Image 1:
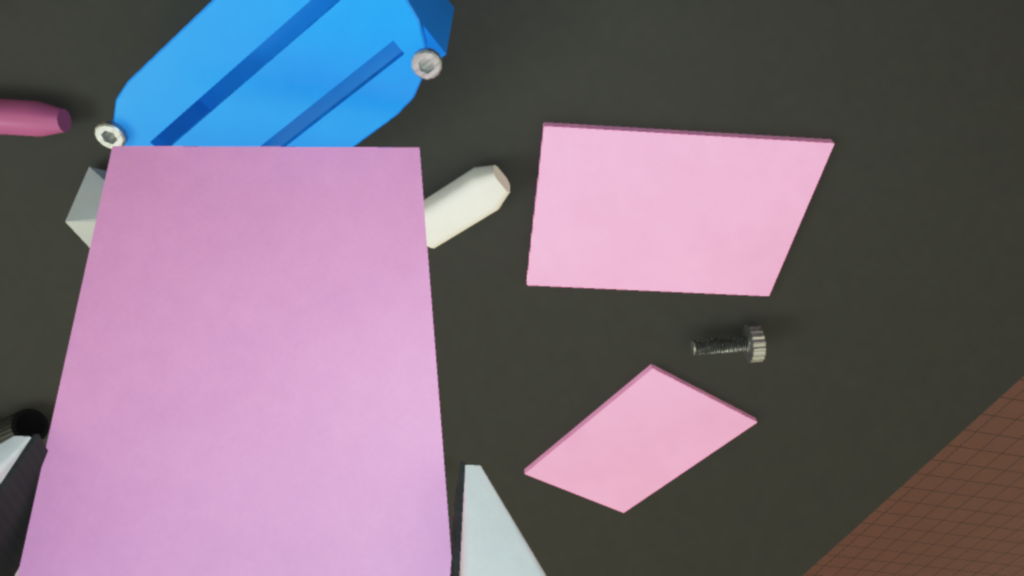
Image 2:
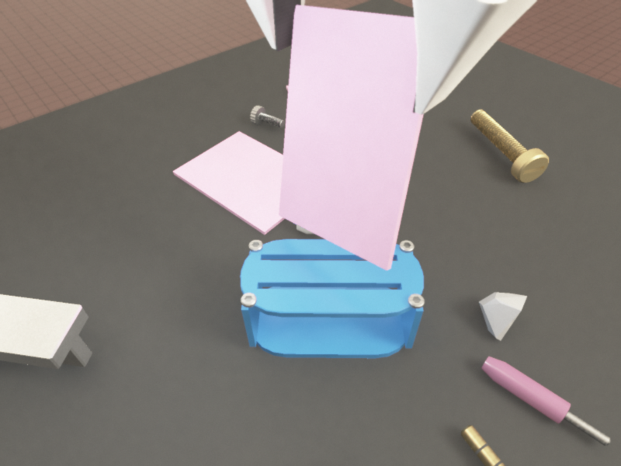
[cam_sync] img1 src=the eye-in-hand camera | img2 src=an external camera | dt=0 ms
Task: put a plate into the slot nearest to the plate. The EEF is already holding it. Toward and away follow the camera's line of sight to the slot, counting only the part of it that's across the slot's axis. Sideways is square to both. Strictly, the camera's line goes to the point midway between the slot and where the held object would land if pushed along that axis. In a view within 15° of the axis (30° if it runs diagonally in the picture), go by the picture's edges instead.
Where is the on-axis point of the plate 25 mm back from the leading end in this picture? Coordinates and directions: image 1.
(267, 247)
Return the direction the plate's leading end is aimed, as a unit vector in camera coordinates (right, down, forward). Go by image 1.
[-0.13, -0.86, 0.49]
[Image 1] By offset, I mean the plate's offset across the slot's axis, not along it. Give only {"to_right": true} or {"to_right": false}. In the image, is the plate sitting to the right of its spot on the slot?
{"to_right": false}
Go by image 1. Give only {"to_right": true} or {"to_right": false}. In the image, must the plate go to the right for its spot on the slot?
{"to_right": true}
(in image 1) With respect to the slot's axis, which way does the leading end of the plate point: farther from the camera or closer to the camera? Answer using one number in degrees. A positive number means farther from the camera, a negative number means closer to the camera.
-13
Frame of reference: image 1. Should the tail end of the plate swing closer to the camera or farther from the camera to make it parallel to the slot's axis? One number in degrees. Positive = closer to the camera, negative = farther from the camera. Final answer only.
13
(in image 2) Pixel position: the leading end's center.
(329, 239)
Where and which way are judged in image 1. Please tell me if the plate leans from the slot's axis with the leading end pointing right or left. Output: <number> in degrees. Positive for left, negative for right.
17
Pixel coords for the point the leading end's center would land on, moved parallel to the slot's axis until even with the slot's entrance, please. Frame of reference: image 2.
(329, 261)
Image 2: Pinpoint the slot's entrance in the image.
(328, 257)
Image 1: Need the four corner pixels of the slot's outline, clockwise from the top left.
(206, 189), (393, 40), (404, 53), (218, 198)
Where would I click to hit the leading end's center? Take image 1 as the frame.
(273, 150)
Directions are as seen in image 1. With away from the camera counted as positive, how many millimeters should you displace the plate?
1 mm
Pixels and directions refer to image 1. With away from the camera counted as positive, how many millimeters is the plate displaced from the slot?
-1 mm
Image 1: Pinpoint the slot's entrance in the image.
(298, 126)
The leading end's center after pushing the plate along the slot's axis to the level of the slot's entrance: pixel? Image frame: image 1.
(290, 118)
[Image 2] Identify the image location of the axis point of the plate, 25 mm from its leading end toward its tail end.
(337, 185)
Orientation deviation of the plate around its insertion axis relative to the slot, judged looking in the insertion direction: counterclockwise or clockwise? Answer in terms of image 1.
clockwise
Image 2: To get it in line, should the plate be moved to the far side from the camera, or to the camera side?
To the far side from the camera, 2 mm.
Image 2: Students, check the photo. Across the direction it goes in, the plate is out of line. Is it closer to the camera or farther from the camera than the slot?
Closer
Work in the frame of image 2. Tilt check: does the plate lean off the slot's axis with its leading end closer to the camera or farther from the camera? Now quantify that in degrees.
21 degrees closer
